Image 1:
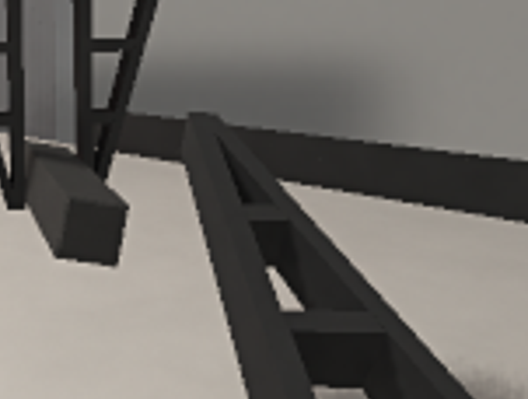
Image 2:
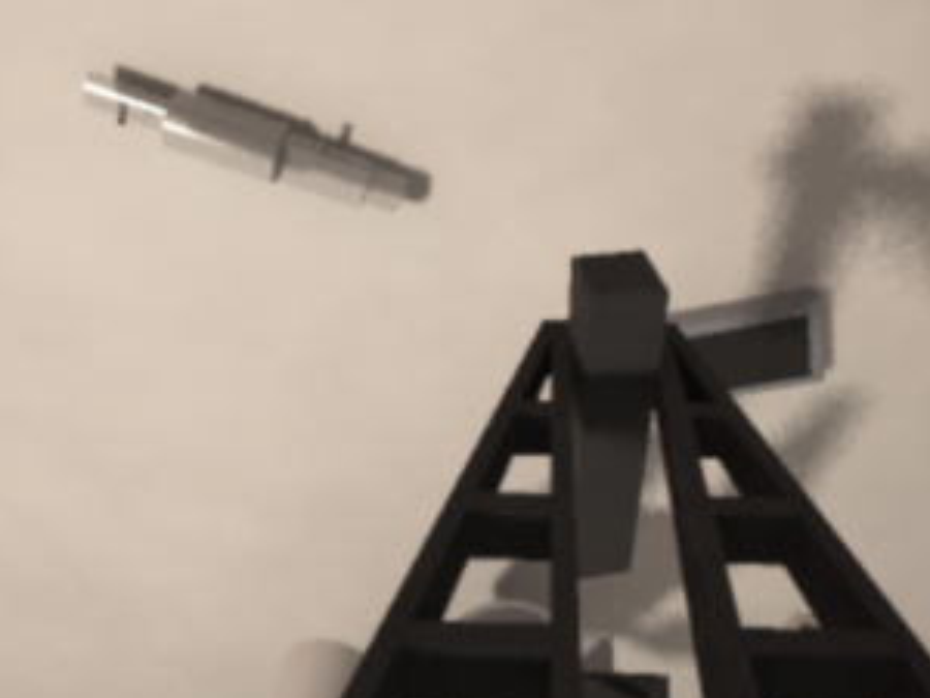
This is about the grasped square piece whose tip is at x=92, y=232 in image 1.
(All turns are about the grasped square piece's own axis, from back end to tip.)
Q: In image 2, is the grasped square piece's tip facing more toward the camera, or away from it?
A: Away
